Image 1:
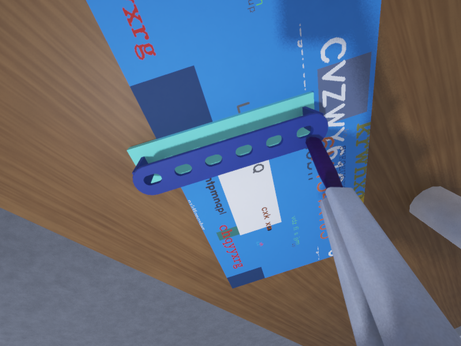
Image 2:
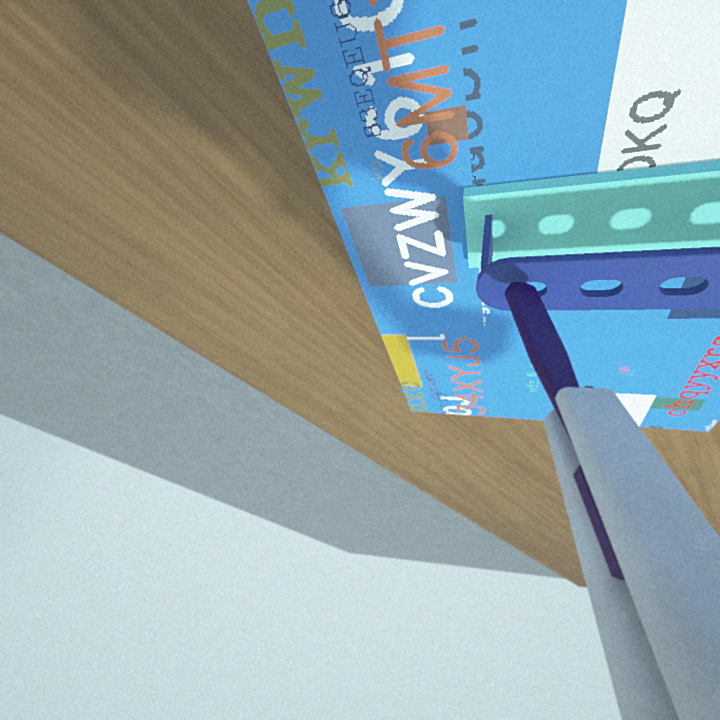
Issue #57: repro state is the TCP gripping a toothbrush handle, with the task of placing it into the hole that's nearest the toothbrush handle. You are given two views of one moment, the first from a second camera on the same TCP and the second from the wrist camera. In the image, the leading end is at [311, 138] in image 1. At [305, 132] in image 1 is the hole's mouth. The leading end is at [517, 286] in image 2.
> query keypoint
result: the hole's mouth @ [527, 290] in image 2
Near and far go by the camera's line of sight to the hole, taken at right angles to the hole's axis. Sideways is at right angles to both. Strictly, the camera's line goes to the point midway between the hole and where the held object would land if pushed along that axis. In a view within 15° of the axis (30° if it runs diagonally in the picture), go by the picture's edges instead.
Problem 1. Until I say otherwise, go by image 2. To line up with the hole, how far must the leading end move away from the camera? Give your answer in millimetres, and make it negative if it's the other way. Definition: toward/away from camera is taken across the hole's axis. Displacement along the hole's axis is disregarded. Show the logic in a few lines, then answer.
Image 2: leading end at [517, 286], hole at [527, 290]
Image 1: leading end at [311, 138], hole at [305, 132]
Let g be the gap along the axis, d the offset away from image 2's camera, and s the offset to the right in image 2
s ≈ -3.6 mm
In image 2 it looks -1.8 mm out along the axis: 0.73 g + 0.68 d + 0.01 s = -1.8
In image 1 it looks 7.6 mm out along the axis: 0.55 g - 0.61 d - 0.57 s = 7.6
Solving: g = 3.3 mm, d = -6.1 mm
So: 6.1
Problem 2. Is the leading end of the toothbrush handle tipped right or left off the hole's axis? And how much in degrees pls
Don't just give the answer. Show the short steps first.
Leading end at [517, 286]
50 mm back along its center line: [557, 377]
If it were straight, that would be at [514, 397]
The difference has a component of 41.7 px right
At about 3.43 px/mm, that's 41.7 / 3.43 = 12.2 mm
Its back end leans asin(12.2 / 50) = 14° that way, so its leading end points left
So: Left, 14°
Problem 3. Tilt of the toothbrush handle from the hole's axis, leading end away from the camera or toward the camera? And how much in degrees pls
Away, 11°
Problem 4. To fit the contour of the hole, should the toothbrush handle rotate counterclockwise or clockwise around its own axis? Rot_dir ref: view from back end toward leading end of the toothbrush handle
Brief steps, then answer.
Across its leading end, its midline runs from [508, 286] to [527, 286]
Matched to the hole, that would run from [508, 288] to [527, 284]
So it's rolled about 14° clockwise
So: Counterclockwise
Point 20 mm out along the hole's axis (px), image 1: [318, 140]
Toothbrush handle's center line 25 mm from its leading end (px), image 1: [320, 158]
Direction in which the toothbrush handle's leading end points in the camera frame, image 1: [0.03, -0.69, 0.73]
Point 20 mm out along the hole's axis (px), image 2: [527, 329]
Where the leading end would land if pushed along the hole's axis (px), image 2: [518, 280]
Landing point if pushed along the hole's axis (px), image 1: [309, 137]
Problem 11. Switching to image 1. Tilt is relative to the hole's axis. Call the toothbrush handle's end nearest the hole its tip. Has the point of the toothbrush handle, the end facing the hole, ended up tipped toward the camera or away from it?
Away from it
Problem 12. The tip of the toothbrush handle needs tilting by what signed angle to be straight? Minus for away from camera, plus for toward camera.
+2°
